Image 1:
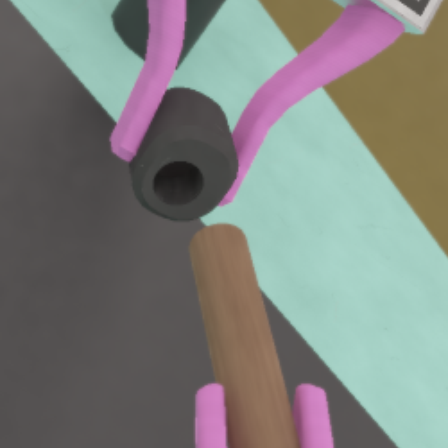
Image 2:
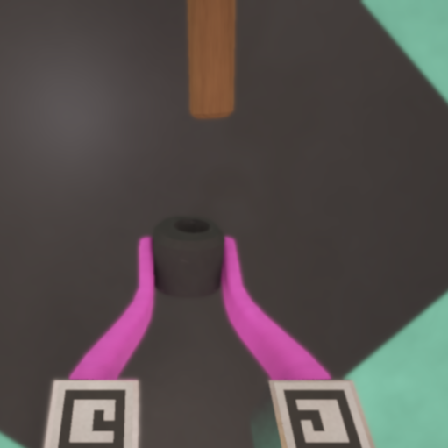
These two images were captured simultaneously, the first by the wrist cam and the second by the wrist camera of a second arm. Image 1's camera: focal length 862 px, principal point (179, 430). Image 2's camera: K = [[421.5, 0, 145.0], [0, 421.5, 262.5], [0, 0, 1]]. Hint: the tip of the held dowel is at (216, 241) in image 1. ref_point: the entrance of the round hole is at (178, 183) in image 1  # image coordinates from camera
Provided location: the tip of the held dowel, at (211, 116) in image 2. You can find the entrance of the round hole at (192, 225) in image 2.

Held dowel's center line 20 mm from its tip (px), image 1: (237, 332)
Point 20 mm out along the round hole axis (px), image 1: (190, 247)
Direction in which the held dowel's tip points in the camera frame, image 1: [-0.13, -0.81, 0.57]
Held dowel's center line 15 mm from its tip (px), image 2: (211, 40)
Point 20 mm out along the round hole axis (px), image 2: (196, 152)
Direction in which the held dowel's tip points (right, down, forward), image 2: [0.07, 0.91, 0.41]
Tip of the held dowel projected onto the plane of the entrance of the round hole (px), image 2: (203, 239)
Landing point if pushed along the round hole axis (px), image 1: (194, 142)

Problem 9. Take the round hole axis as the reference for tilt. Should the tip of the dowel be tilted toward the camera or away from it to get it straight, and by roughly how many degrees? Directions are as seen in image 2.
Away from the camera, 3°

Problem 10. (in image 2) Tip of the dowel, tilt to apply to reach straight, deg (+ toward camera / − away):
-3°

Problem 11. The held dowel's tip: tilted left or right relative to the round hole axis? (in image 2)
Right

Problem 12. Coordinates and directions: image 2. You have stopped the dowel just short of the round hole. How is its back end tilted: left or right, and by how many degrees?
Left, 4°

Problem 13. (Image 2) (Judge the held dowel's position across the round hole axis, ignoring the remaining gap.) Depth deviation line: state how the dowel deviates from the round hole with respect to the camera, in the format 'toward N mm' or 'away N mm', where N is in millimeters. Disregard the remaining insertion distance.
toward 8.5 mm

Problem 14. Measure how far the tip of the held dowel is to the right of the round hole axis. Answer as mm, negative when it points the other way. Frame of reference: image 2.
3.1

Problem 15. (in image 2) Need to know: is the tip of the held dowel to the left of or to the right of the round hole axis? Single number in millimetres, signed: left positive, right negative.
-3.1
